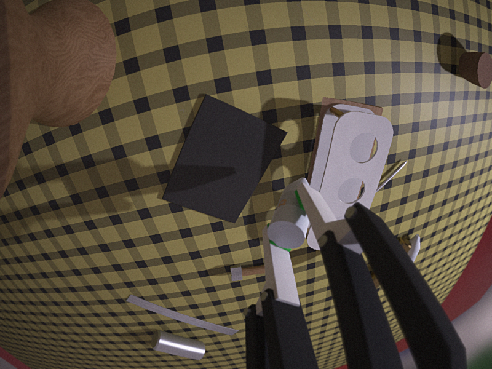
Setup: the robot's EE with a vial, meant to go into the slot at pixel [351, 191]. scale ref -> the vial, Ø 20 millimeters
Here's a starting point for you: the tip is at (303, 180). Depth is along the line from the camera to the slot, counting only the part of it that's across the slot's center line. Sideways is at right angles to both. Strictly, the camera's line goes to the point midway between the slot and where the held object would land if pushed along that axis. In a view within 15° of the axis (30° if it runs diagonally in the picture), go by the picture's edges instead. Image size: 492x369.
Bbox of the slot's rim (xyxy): [338, 177, 365, 203]
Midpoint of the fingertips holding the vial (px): (290, 212)
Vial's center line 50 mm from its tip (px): (286, 232)
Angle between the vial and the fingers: 23°
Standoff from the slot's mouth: 3 mm
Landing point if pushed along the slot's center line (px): (302, 178)
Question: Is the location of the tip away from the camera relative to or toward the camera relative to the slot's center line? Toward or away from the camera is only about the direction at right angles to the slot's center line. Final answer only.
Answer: Toward
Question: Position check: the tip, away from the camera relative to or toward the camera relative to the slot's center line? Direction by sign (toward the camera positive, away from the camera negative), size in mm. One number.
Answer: 33
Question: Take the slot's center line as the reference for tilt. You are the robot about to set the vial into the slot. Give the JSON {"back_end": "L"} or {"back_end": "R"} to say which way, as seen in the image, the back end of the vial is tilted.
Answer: {"back_end": "L"}
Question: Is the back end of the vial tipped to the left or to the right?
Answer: left
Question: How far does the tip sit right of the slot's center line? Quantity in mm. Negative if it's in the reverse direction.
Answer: -25
